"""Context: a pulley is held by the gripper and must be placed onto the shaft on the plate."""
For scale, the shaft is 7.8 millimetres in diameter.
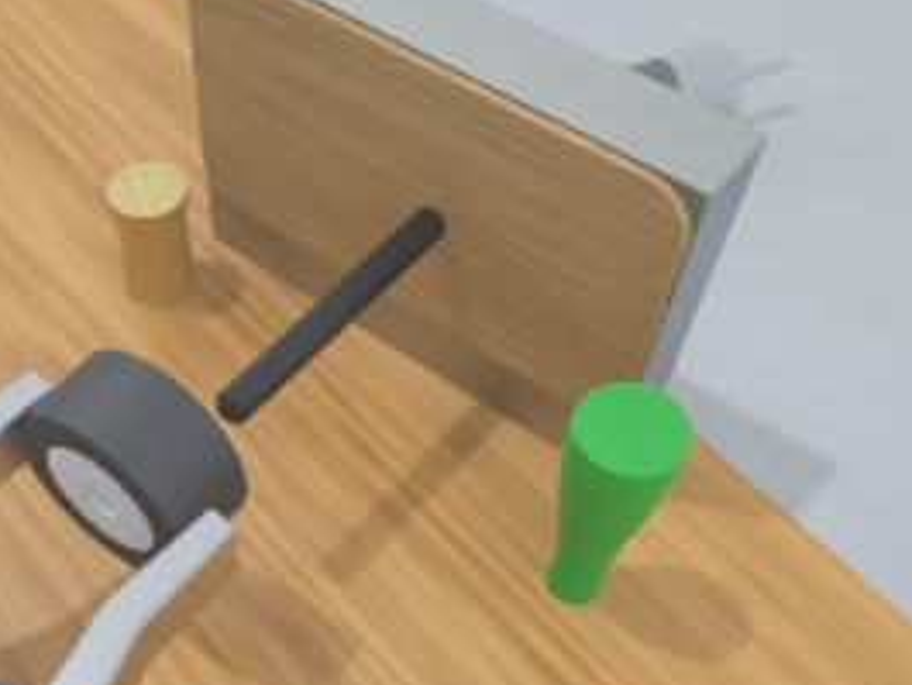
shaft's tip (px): [224, 414]
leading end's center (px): [167, 432]
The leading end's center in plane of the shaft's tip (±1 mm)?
no
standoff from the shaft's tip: 10.1 mm
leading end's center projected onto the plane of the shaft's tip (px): [202, 400]
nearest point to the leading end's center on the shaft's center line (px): [189, 447]
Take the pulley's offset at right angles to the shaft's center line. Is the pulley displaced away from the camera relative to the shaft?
Yes
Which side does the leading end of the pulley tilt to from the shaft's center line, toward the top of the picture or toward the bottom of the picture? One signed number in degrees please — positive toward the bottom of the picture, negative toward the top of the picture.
-2.8
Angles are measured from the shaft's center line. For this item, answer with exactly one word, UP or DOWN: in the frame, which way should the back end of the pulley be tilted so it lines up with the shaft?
UP
